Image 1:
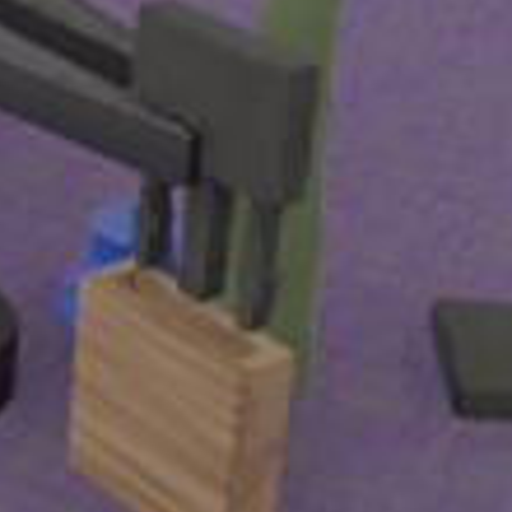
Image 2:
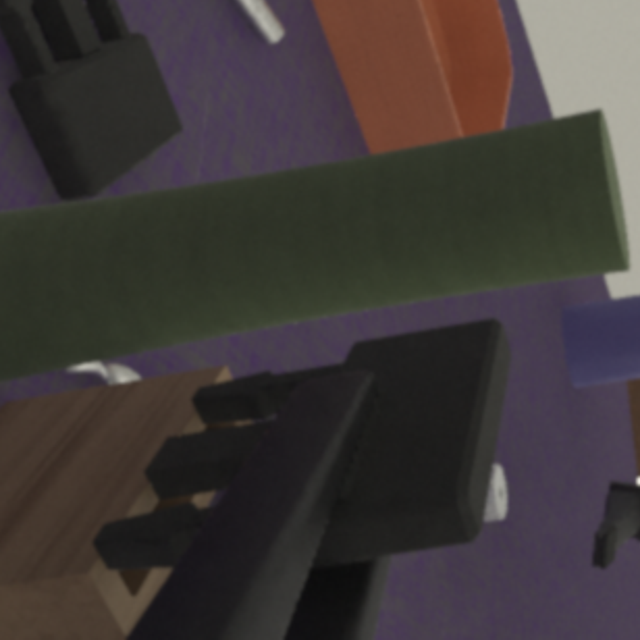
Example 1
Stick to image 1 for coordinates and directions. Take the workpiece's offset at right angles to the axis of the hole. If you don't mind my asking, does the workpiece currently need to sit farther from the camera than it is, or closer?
closer
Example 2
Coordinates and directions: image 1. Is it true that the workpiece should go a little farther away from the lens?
No
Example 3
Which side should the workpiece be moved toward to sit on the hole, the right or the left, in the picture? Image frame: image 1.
left
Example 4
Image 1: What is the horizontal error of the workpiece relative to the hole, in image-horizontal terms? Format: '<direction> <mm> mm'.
right 2.1 mm
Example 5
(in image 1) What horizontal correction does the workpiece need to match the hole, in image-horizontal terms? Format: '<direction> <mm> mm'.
left 2.1 mm
